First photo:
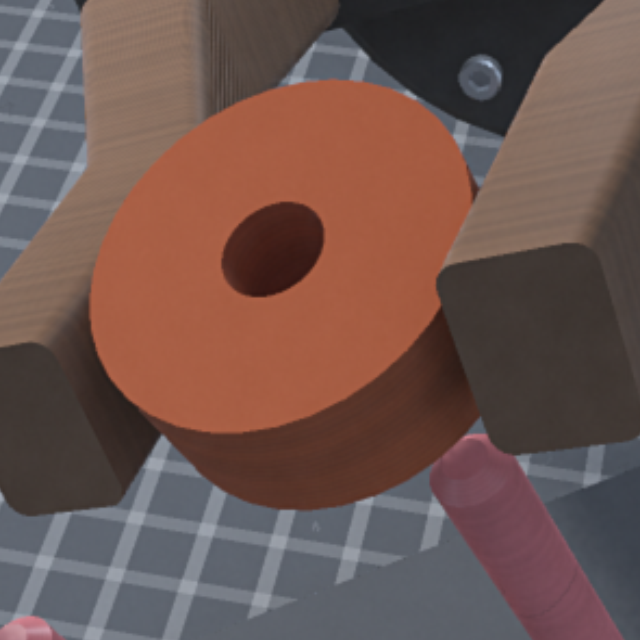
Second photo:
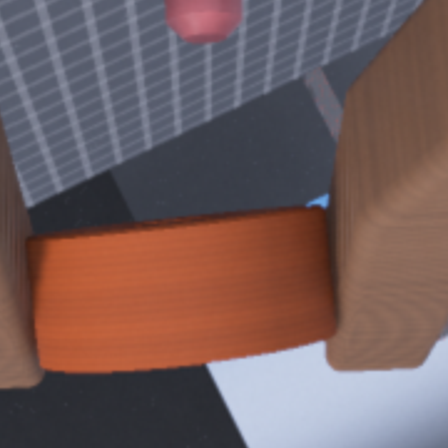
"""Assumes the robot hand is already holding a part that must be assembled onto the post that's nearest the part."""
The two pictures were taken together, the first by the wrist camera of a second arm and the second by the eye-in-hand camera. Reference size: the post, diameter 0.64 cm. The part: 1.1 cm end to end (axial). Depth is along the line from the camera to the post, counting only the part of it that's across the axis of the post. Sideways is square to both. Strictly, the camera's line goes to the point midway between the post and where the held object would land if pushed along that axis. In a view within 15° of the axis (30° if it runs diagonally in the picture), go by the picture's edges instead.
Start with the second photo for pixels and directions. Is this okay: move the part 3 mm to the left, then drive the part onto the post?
No. That move goes the wrong way. Tilt the part's tail end 4° to the left and 7° nearer to the camera, pivoting on its leading end. Move the part 3 mm to the right. Then guide it straight on.
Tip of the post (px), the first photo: (463, 459)
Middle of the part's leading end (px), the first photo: (337, 340)
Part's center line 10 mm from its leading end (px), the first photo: (276, 254)
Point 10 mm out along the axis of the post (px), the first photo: (410, 375)
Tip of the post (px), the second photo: (205, 38)
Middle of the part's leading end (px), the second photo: (174, 220)
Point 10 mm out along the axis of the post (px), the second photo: (210, 160)
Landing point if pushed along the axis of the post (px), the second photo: (165, 40)
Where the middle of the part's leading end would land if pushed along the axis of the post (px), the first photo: (421, 465)
